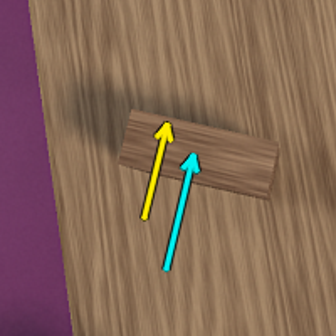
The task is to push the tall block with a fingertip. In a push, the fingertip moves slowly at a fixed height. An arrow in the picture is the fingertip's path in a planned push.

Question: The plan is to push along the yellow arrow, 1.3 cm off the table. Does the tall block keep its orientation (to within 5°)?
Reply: No
